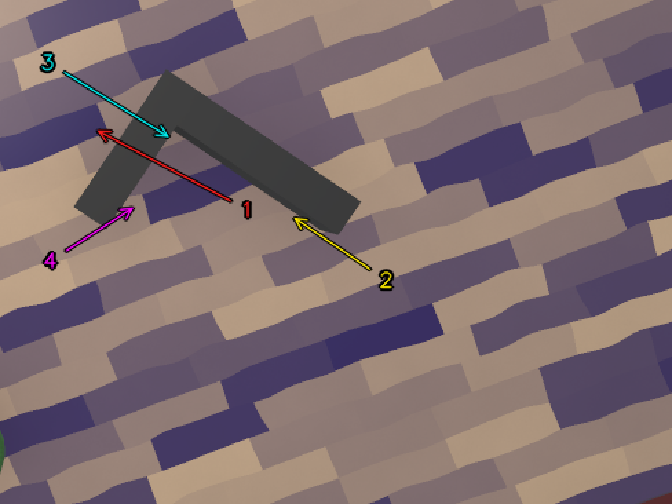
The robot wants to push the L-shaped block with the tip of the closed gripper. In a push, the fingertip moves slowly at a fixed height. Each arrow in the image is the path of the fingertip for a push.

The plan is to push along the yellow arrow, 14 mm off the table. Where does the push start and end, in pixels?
From (369, 269) to (295, 218)

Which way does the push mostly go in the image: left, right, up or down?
left

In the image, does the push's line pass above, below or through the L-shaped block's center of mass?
Through it

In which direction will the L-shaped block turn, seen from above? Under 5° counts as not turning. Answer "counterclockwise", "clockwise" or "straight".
straight
